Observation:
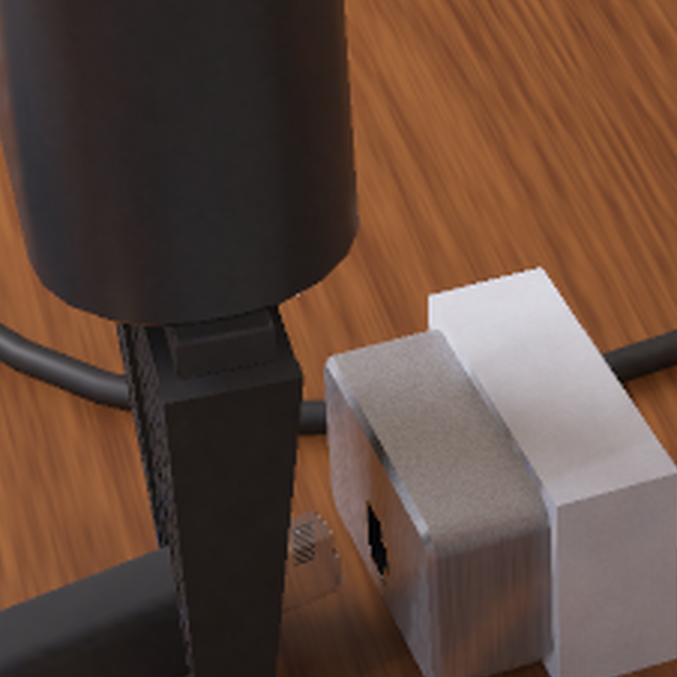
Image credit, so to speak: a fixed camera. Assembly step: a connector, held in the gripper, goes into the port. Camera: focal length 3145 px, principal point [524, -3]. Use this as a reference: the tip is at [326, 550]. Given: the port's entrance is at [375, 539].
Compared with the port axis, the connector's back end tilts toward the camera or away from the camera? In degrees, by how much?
toward, 7 degrees

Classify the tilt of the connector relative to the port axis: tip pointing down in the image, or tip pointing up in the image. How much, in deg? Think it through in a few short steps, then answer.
Tip at [326, 550]
50 mm back along its center line: [26, 670]
If it were straight, that would be at [9, 638]
The difference has a component of 35.0 px down in the image
At about 6.8 px/mm, that's 35.0 / 6.8 = 5.1 mm
Its back end leans asin(5.1 / 50) = 6° that way, so its tip points up in the image
Answer: up, 6 degrees

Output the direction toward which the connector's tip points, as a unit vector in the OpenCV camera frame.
[0.86, -0.28, 0.43]

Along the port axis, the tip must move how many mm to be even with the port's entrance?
7.8 mm

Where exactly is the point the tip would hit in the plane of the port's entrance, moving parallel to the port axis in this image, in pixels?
[373, 537]

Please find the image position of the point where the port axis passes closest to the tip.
[327, 552]

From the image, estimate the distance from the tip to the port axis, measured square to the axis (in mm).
0.9 mm
